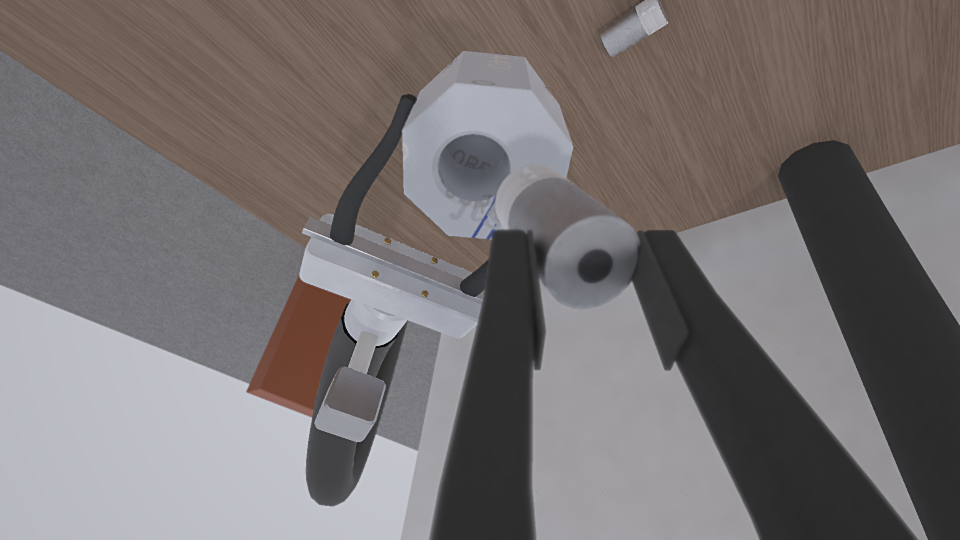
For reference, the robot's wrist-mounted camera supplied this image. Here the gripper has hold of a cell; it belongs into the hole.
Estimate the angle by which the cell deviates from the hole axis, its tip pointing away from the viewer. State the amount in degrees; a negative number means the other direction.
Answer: 10
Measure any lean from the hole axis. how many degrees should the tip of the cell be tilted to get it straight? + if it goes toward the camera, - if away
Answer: +10°
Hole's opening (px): (473, 171)
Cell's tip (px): (531, 200)
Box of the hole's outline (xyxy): [437, 136, 510, 203]
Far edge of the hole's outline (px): (475, 203)
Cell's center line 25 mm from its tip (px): (557, 227)
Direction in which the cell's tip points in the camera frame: [-0.22, -0.44, 0.87]
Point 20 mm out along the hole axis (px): (471, 196)
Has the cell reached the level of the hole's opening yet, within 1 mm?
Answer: No
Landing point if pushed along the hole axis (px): (527, 170)
